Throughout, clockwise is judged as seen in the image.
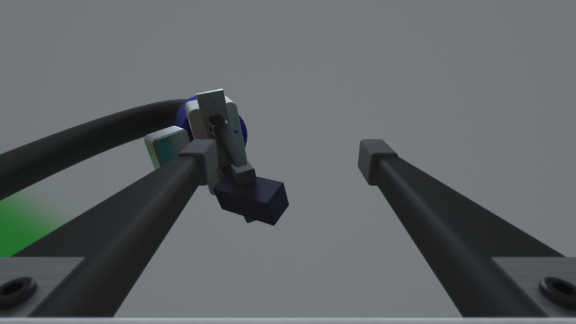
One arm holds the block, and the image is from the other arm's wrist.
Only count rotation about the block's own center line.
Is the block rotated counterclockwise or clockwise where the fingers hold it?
counterclockwise
